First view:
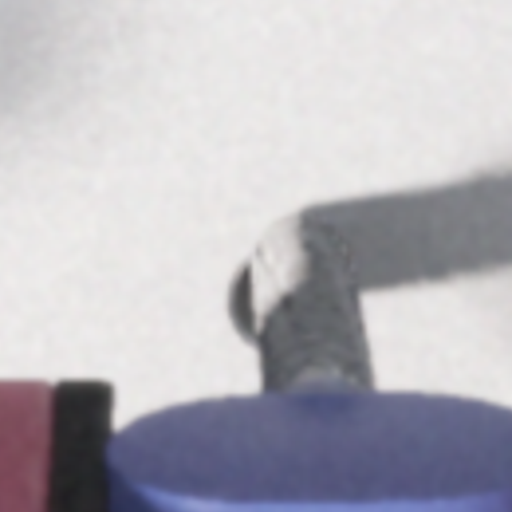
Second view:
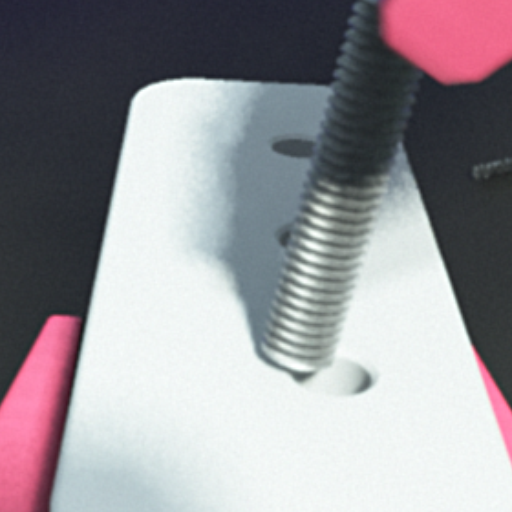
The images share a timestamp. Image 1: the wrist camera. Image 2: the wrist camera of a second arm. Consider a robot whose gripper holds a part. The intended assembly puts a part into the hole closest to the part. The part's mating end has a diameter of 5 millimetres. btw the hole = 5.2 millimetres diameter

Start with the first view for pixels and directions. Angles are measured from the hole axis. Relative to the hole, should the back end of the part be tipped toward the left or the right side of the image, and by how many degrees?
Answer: Toward the left side, 2 degrees
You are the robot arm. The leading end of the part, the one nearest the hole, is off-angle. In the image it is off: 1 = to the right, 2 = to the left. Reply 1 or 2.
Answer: 2
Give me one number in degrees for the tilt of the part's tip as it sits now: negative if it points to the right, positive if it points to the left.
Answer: +2°
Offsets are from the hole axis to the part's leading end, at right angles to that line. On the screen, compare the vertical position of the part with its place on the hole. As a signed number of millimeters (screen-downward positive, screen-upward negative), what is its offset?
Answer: -2.3 mm
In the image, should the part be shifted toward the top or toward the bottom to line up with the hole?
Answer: Toward the bottom
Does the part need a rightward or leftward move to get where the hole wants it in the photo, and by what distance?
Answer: Leftward, 0.7 mm
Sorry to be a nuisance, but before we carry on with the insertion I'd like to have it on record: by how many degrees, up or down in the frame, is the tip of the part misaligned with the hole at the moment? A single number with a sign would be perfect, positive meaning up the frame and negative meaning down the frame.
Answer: +9°
